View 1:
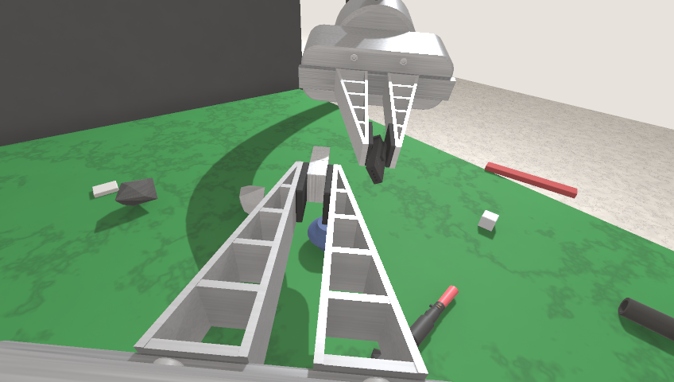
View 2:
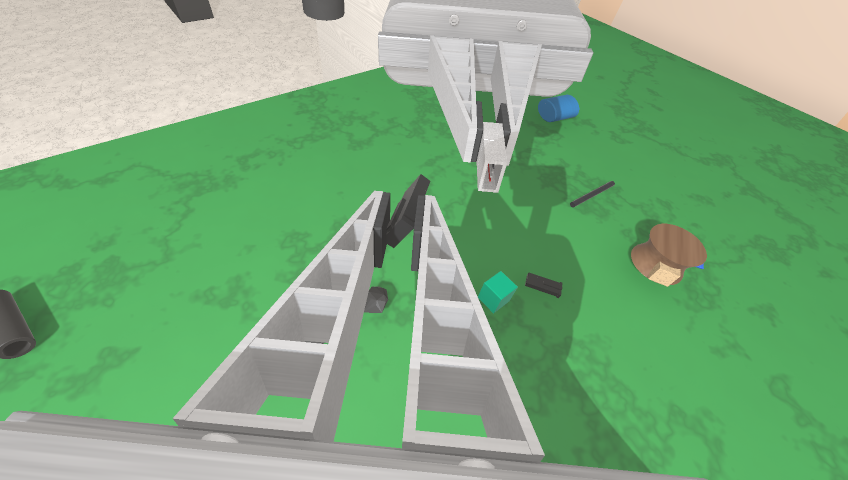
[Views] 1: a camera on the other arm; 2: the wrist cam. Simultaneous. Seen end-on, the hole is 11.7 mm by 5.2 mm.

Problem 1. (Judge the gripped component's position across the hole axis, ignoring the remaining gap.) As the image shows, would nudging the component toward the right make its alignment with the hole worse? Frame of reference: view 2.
No
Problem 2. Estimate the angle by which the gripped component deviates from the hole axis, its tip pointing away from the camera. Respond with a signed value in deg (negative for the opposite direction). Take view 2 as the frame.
8.4
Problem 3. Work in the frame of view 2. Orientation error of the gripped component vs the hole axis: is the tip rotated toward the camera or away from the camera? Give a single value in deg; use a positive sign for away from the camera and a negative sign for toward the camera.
8.4
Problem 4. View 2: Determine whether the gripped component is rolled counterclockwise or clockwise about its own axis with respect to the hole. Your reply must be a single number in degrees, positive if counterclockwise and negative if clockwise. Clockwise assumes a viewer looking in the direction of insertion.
-30.6
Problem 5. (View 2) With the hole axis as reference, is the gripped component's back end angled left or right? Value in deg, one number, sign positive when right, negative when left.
-8.4
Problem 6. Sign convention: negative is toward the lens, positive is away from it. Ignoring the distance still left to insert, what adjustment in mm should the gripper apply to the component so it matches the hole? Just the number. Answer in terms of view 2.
-4
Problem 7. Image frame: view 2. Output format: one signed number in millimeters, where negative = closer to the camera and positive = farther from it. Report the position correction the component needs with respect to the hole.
-4
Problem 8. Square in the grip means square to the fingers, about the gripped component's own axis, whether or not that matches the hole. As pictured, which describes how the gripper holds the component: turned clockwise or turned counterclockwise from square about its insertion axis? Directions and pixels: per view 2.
It's held turned clockwise from square.
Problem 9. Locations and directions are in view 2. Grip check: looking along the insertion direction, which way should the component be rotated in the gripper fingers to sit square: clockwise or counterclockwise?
Counterclockwise
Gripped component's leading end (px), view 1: [374, 175]
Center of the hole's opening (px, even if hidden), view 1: [321, 159]
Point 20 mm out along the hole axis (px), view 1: [324, 141]
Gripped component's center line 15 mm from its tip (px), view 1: [377, 158]
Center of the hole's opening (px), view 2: [491, 177]
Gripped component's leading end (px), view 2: [417, 186]
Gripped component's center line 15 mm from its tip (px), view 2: [407, 210]
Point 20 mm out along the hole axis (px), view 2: [495, 217]
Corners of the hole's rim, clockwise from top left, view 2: [488, 163], [502, 164], [495, 189], [481, 188]
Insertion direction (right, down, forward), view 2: [0.08, -0.77, 0.63]
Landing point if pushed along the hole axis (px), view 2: [417, 185]
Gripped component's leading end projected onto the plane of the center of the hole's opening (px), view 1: [374, 176]
